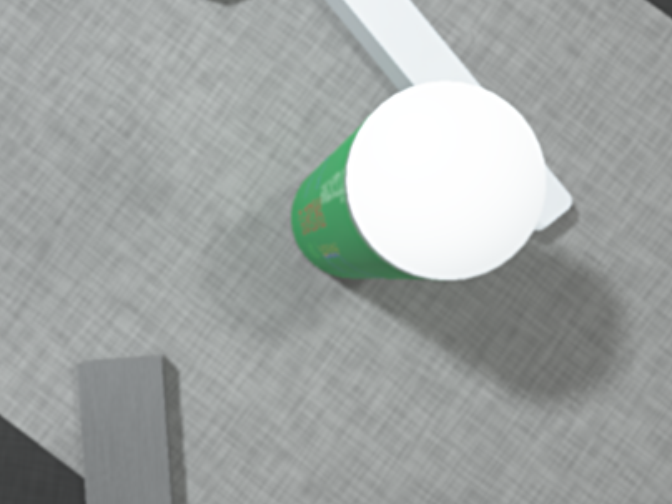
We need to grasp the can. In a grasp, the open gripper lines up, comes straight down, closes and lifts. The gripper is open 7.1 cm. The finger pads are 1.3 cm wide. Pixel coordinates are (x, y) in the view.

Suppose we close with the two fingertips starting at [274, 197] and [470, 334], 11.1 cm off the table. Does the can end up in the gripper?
No
